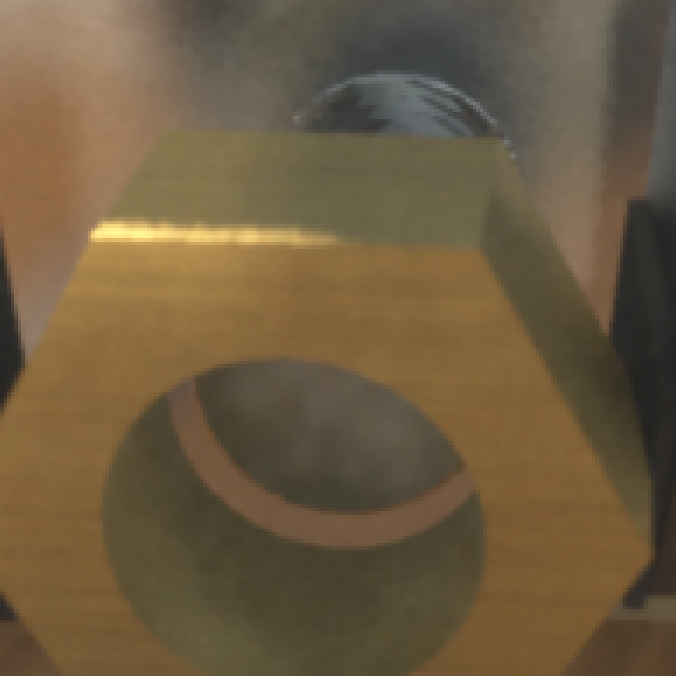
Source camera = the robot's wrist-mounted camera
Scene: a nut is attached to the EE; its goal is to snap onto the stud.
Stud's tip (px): [340, 379]
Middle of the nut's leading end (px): [334, 399]
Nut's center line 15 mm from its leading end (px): [297, 520]
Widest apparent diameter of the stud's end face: 298 px
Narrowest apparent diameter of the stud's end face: 271 px
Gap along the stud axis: 3 mm
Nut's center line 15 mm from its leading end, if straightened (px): [298, 520]
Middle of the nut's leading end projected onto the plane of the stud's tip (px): [340, 379]
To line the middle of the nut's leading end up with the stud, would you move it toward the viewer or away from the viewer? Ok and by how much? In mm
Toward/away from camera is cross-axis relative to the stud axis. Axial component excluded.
0 mm
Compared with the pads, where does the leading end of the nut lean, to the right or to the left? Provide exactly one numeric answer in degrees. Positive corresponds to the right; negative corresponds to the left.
9
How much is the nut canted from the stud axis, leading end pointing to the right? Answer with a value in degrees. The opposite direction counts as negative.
0
